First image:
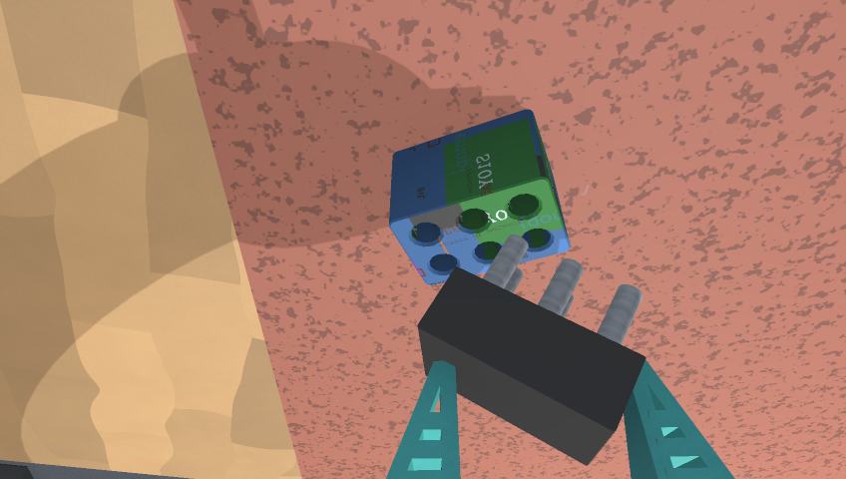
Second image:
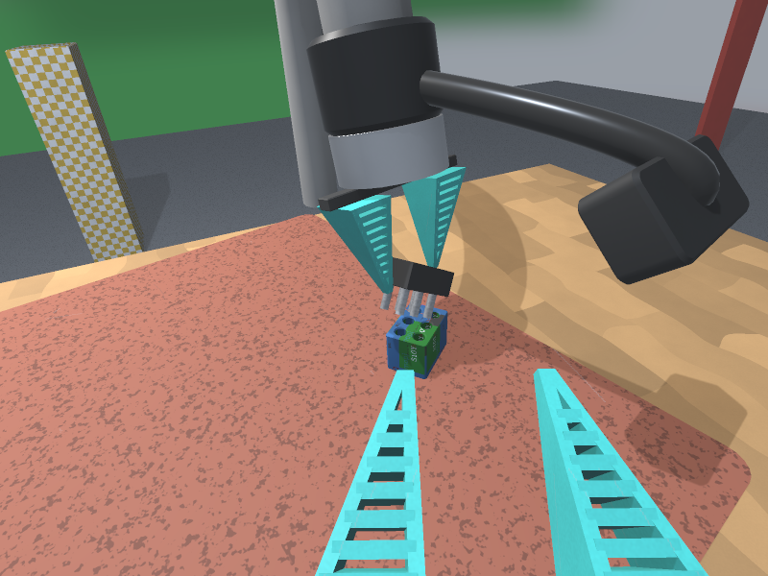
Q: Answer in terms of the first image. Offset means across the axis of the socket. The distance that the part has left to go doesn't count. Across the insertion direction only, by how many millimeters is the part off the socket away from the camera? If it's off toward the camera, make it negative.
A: -2.9 mm

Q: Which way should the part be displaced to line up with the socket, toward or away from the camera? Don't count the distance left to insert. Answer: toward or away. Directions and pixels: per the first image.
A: away

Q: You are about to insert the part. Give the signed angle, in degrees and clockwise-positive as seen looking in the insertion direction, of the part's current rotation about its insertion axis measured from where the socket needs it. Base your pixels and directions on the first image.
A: +21.2°

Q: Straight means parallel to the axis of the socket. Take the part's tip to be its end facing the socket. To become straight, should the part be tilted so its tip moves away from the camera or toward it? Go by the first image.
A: It should be tilted so its tip moves away from the camera.

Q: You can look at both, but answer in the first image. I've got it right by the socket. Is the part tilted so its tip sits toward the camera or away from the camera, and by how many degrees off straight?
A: Tip toward the camera, 3.3°

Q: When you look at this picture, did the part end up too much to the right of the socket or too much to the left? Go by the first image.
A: right

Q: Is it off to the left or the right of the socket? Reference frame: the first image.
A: right

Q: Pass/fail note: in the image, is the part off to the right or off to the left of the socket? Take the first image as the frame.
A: Off to the right

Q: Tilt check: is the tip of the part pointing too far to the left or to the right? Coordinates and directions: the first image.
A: right

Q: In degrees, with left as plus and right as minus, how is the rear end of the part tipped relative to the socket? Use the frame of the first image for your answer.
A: +32.9°
